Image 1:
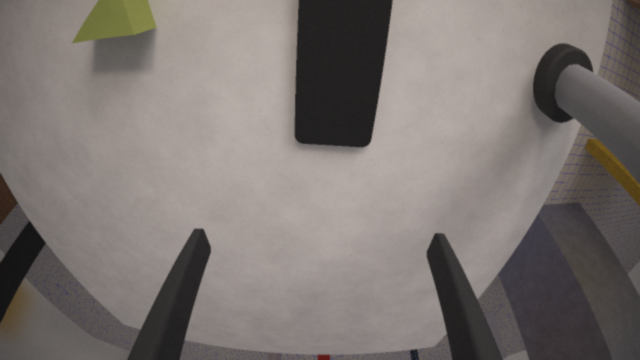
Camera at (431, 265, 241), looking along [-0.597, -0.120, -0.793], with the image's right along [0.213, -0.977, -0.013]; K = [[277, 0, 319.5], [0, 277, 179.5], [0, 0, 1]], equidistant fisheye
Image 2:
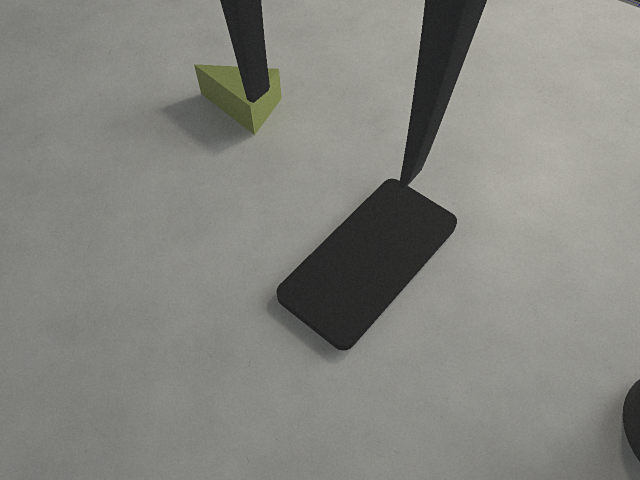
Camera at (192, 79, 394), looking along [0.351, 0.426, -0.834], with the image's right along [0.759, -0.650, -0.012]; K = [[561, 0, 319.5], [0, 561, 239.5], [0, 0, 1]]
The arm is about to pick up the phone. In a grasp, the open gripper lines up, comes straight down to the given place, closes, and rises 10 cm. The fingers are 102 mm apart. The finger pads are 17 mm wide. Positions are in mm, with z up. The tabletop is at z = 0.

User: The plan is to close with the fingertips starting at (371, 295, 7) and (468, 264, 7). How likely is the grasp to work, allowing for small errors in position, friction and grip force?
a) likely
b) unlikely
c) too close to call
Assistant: b
